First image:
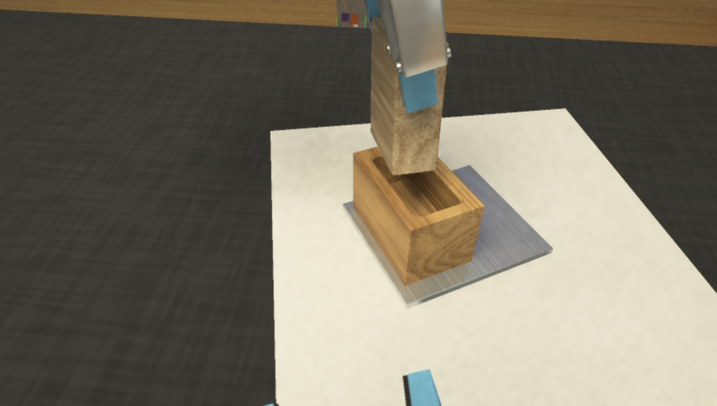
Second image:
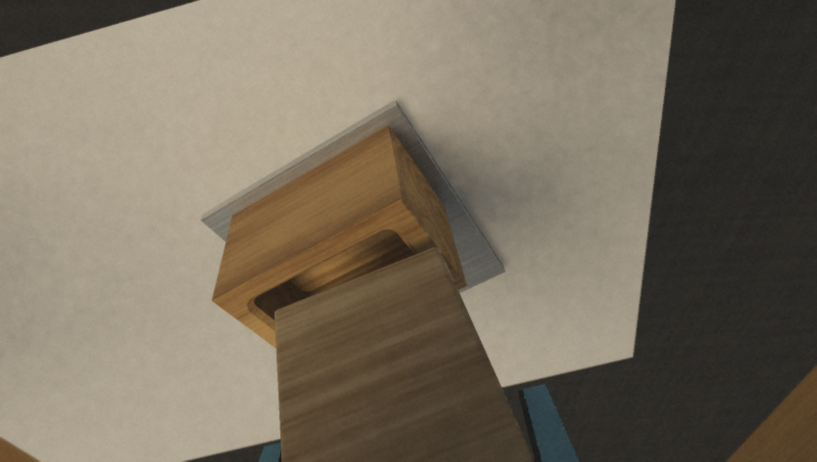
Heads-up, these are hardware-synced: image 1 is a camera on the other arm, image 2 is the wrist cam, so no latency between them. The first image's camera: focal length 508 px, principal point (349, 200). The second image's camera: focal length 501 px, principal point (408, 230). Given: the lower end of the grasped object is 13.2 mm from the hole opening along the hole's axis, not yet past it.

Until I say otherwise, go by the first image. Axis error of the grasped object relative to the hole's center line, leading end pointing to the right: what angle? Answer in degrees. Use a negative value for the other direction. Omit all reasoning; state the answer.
1

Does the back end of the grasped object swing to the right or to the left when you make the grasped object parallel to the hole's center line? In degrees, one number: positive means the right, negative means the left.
1

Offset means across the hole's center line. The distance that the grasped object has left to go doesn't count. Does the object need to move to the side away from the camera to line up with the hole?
No

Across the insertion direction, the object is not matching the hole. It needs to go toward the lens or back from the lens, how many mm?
Toward the lens, 8.3 mm.

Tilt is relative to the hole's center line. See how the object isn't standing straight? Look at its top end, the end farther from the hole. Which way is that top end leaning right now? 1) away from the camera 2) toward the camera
1

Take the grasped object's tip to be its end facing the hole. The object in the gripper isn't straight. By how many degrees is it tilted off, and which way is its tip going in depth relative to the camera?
7°, tip toward the camera

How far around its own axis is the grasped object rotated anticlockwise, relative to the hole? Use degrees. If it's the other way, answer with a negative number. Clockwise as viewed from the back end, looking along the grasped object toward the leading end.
-13

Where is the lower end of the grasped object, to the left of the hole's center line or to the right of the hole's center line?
left
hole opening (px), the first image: (414, 177)
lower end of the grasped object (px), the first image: (401, 149)
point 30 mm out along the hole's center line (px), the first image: (419, 135)
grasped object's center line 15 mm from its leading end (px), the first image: (402, 126)
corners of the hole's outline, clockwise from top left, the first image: (370, 156), (412, 144), (463, 200), (416, 215)
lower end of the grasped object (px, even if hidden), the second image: (369, 303)
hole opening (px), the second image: (343, 293)
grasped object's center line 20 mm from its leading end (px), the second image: (382, 354)
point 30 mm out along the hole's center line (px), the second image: (344, 368)
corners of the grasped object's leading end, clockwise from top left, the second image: (274, 310), (436, 246), (455, 296), (308, 354)
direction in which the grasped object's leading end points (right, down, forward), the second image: [-0.24, -0.61, 0.75]
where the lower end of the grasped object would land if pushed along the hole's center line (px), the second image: (367, 273)
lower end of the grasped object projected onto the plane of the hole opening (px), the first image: (400, 167)

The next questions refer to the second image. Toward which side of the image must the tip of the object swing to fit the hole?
Right

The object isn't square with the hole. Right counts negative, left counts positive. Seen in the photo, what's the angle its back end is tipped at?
-7°
